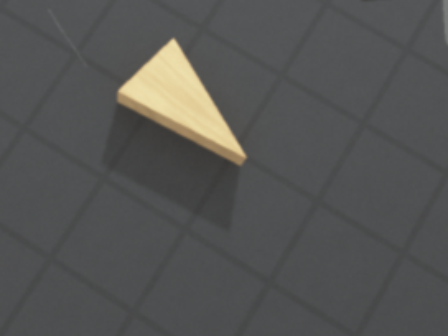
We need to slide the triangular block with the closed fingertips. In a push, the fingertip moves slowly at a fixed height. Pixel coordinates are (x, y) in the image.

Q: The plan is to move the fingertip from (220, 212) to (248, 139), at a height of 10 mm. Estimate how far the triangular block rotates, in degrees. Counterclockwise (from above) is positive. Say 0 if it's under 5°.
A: 28
